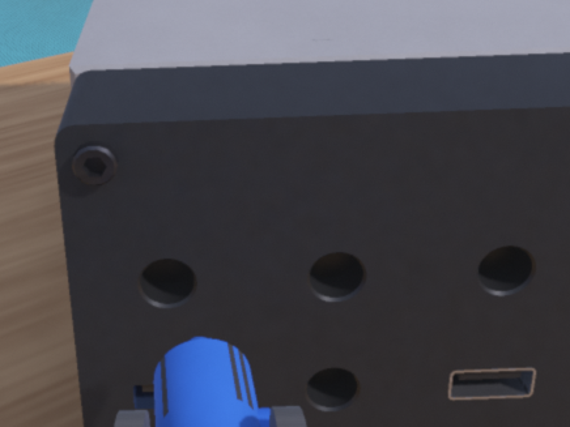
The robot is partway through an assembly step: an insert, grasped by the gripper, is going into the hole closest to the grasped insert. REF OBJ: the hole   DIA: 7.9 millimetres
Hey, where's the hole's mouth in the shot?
(167,283)
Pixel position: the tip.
(198,348)
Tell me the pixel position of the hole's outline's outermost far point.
(167,305)
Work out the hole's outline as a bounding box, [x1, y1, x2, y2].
[140, 261, 194, 305]
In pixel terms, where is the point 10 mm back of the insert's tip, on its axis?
(206,408)
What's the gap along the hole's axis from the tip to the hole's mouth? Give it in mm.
10 mm
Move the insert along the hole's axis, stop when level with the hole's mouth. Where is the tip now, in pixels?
(196,297)
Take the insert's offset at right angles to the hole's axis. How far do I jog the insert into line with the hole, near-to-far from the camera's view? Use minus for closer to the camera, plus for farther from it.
-2 mm
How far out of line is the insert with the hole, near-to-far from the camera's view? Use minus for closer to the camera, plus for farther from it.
+2 mm
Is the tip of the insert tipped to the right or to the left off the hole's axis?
Left
